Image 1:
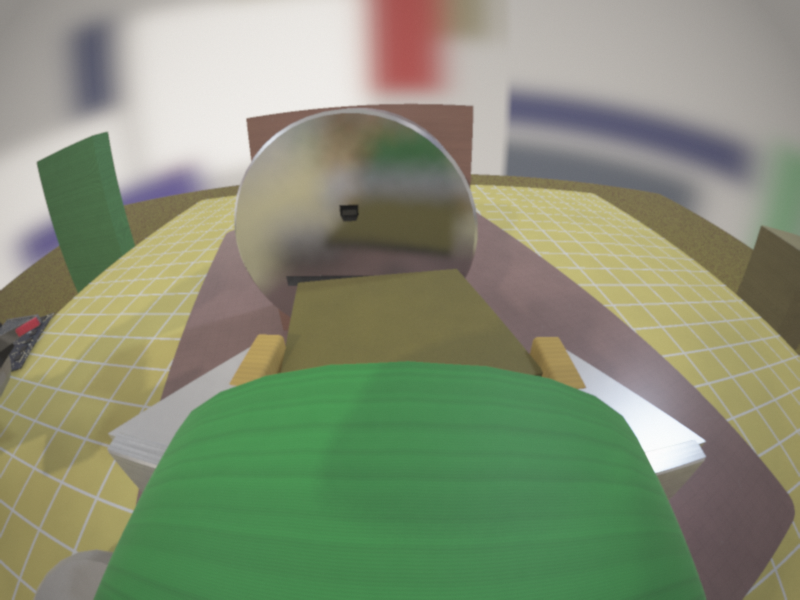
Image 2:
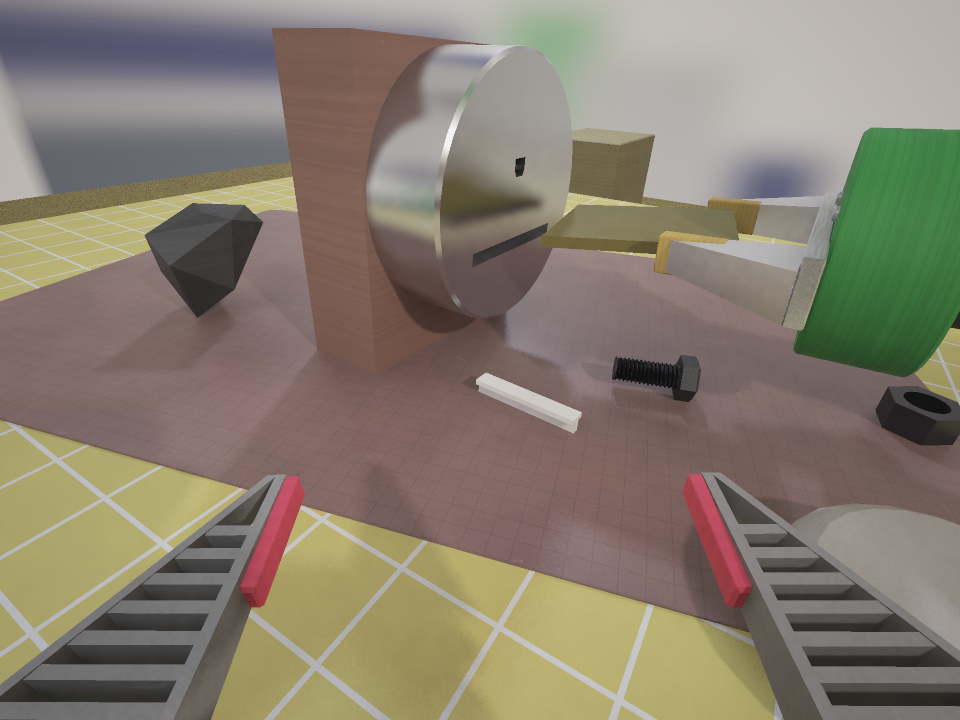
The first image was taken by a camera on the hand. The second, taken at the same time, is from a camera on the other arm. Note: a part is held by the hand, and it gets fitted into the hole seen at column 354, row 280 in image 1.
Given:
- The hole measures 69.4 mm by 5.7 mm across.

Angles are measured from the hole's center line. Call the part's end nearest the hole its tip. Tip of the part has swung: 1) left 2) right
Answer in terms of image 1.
1

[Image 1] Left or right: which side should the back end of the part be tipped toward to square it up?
Left

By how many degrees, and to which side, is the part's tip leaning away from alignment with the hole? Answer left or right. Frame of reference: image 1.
10 degrees, left

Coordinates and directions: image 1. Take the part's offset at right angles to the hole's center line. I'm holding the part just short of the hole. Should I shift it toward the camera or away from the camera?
I should shift it away from the camera.

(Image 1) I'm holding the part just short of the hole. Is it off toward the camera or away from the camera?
It's off toward the camera.

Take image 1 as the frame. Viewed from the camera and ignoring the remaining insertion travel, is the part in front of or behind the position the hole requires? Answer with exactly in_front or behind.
in_front

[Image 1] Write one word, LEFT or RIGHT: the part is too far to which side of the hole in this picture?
RIGHT

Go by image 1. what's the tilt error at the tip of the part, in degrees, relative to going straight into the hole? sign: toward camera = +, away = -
-8°
